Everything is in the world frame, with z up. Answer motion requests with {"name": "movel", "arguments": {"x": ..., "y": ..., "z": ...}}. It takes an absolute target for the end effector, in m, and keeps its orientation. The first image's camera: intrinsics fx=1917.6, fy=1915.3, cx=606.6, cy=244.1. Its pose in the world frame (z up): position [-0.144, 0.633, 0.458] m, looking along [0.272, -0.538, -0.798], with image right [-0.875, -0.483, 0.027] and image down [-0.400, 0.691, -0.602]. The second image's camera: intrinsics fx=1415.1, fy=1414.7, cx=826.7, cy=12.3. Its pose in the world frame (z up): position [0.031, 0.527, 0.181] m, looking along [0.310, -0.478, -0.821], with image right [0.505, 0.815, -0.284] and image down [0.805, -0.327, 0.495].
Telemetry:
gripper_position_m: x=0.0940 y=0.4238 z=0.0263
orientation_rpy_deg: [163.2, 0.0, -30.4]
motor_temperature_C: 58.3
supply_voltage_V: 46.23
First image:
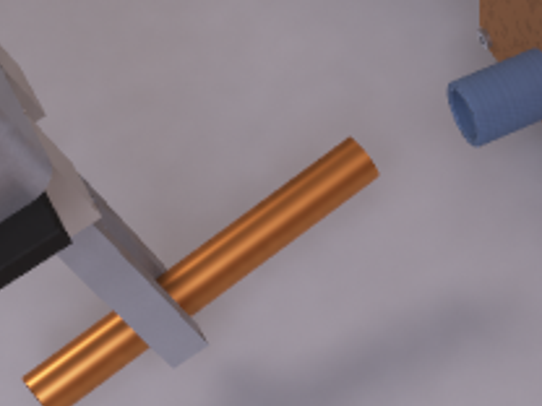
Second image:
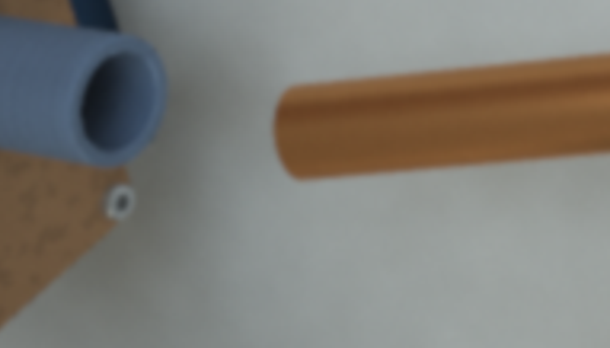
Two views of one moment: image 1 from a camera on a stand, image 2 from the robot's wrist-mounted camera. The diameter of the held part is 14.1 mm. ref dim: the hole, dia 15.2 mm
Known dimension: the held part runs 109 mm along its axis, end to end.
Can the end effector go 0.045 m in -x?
{"name": "movel", "arguments": {"x": 0.0490, "y": 0.4238, "z": 0.0263}}
